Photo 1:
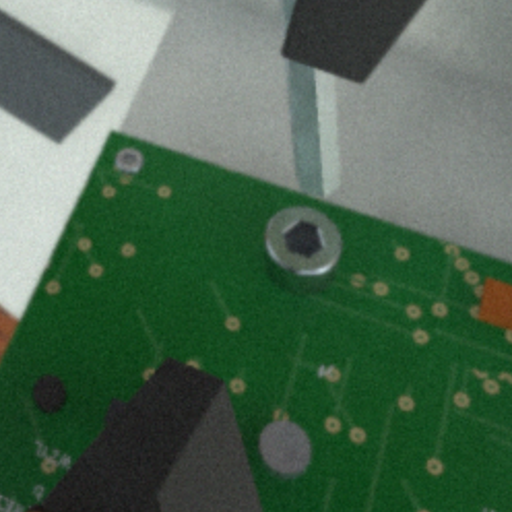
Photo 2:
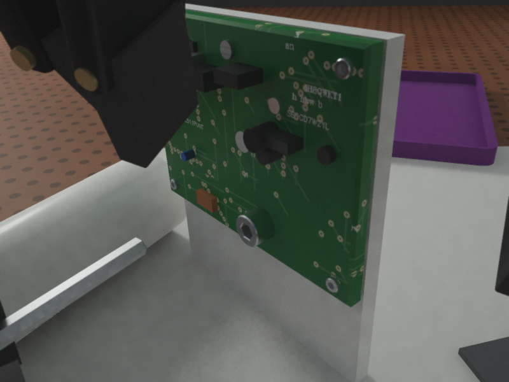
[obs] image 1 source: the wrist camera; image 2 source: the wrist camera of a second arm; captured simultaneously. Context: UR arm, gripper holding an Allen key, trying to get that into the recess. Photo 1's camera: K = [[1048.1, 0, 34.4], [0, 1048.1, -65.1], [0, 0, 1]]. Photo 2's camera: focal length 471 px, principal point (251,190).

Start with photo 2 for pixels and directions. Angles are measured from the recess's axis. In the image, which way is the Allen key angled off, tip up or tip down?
Tip up

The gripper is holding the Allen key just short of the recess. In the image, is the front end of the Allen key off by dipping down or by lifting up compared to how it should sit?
up

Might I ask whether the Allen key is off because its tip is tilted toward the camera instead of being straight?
No

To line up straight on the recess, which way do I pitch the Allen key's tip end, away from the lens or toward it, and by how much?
Toward the lens, 5°

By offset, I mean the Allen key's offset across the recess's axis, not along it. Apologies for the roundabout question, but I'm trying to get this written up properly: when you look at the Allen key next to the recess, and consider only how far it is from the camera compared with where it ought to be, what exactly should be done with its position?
Move it farther from the camera

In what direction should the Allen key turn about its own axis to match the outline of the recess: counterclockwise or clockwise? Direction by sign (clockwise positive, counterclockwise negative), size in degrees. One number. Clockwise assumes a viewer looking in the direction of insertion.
0
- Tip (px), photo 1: (317,181)
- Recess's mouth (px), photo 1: (303,238)
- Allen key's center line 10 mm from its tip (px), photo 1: (313,123)
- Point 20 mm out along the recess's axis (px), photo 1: (316,162)
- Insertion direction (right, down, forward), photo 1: [0.10, 0.69, 0.71]
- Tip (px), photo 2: (141,245)
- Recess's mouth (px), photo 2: (246,231)
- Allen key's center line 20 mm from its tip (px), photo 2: (72,289)
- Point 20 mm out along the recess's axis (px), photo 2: (190,259)
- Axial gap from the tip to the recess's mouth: 32.8 mm
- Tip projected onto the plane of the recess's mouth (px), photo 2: (240,199)
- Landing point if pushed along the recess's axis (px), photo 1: (294,309)
